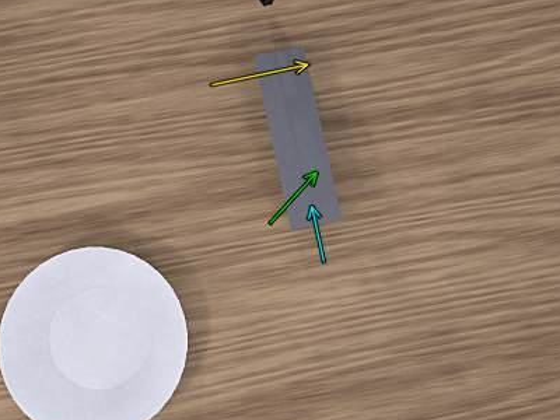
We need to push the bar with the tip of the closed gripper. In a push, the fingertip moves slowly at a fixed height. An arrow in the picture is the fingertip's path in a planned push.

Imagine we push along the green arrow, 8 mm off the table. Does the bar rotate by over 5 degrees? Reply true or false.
true
